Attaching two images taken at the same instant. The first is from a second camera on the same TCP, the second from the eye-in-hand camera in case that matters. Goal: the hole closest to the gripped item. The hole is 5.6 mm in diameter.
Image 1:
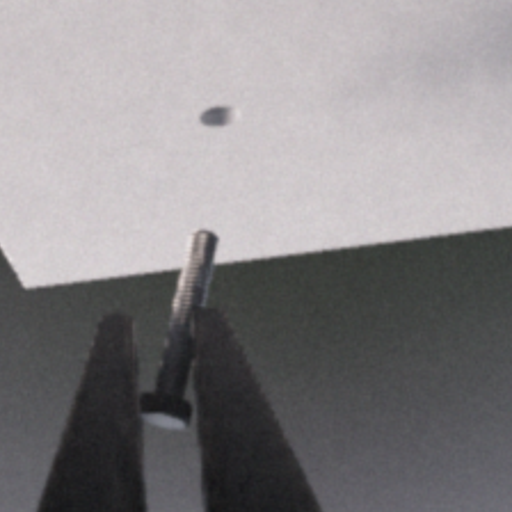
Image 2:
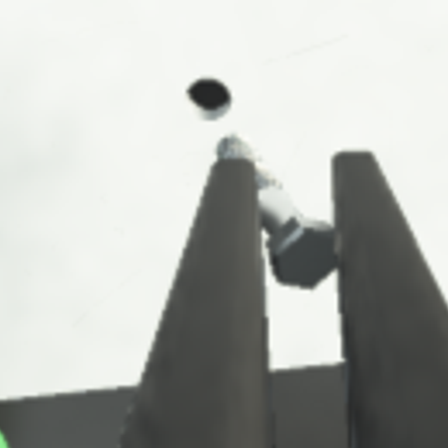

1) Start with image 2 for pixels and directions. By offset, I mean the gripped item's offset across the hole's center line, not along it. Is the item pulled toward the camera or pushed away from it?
pulled
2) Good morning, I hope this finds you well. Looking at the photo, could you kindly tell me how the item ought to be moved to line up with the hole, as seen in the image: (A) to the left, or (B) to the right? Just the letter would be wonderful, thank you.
A
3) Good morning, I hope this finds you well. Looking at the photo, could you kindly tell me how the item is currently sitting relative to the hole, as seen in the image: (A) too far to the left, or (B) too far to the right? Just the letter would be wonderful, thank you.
B
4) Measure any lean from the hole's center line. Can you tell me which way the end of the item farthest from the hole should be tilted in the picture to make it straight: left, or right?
Left
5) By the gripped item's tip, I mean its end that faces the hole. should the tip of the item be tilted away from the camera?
no
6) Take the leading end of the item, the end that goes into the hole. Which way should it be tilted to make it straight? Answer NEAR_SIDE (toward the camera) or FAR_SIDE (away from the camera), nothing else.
NEAR_SIDE
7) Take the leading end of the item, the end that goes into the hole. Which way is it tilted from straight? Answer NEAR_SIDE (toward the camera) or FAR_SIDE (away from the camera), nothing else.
FAR_SIDE
